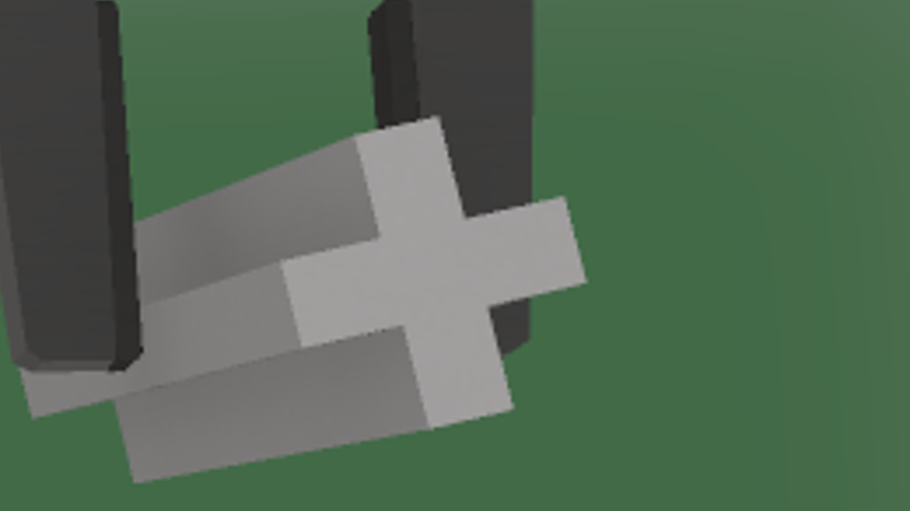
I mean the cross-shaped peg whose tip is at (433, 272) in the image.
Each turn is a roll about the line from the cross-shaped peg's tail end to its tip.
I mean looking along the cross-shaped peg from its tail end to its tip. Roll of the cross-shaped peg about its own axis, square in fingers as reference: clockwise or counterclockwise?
Clockwise
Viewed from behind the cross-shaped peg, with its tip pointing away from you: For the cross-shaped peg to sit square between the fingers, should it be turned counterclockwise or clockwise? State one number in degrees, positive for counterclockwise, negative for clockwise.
+12
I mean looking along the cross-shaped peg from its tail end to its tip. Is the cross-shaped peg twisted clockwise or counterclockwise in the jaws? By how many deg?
Clockwise, 12 deg
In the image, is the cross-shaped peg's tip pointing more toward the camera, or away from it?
Toward
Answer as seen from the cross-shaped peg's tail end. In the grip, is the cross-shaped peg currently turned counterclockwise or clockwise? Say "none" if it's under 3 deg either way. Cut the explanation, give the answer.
Clockwise
